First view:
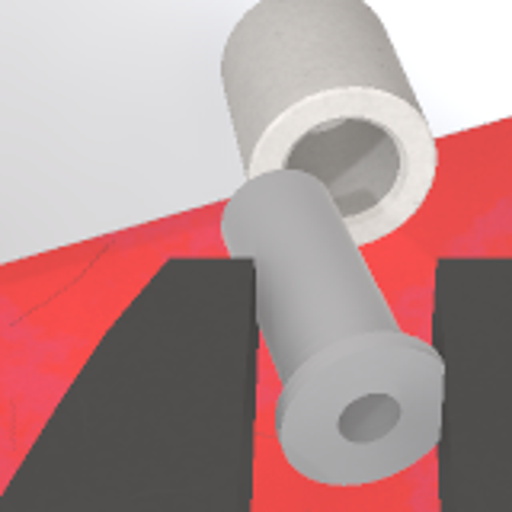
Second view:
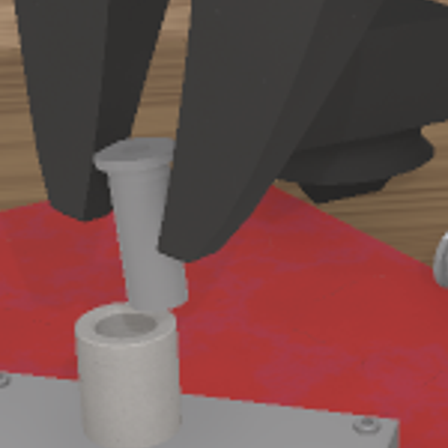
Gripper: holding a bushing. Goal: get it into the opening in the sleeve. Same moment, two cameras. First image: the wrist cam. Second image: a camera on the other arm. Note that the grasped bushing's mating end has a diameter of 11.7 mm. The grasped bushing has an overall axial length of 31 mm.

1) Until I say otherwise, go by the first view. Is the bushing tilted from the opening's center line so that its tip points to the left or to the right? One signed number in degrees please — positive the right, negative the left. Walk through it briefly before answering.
Tip at (277, 218)
30 mm back along its center line: (366, 411)
If it were straight, that would be at (331, 418)
The difference has a component of 35.2 px to the right
At about 11.62 px/mm, that's 35.2 / 11.62 = 3.0 mm
Its back end leans asin(3.0 / 30) = 6° that way, so its tip points to the left
Final answer: -6
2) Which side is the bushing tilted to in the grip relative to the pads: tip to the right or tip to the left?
Left
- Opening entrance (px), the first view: (344, 173)
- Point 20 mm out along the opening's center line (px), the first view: (383, 288)
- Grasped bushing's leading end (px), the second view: (158, 300)
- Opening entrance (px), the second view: (125, 322)
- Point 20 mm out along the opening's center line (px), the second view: (119, 230)
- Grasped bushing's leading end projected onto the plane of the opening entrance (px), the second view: (160, 330)
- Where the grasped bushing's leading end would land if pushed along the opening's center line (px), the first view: (268, 183)
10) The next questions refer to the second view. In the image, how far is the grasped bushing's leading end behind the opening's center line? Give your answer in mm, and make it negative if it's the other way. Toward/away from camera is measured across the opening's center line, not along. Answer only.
-4.5
